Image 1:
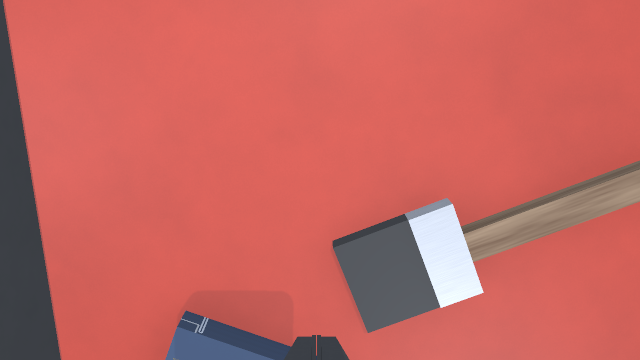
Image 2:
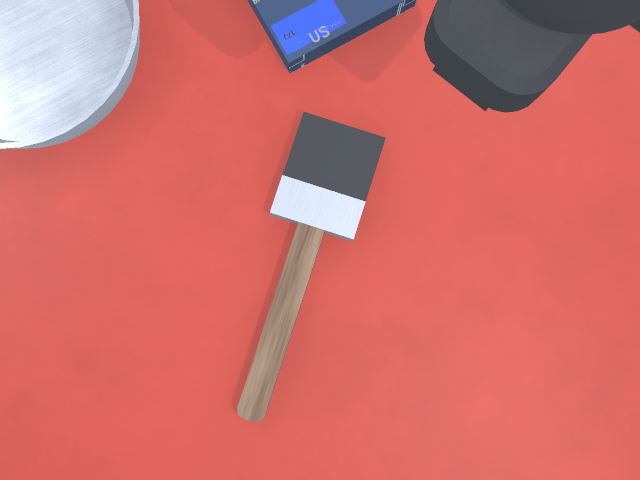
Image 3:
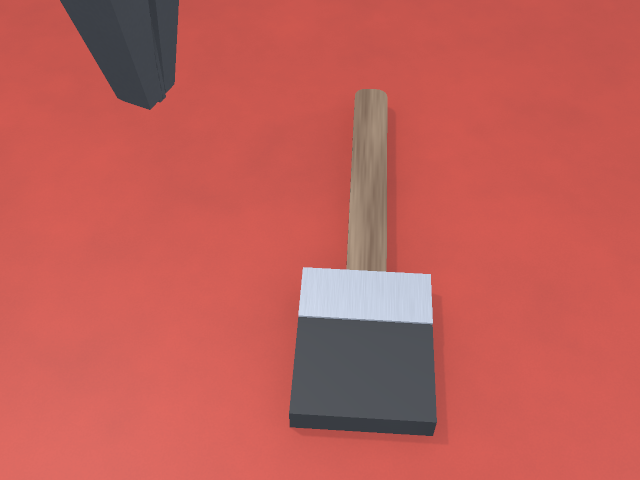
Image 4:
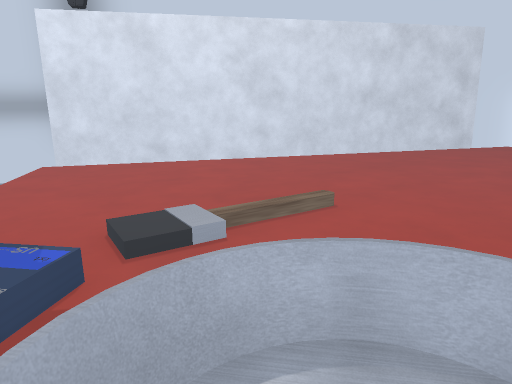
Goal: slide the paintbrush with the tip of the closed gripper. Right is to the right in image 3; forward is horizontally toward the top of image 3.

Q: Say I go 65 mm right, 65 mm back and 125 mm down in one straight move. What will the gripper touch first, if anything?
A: Nothing
